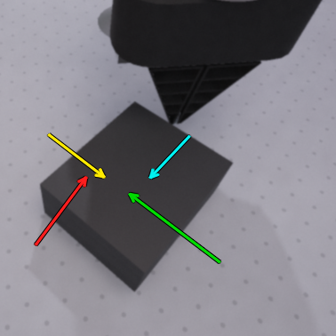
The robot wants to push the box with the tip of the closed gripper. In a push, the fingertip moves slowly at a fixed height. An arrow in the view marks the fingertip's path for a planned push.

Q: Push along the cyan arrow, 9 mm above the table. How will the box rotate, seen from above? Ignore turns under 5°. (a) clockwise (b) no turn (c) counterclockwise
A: b
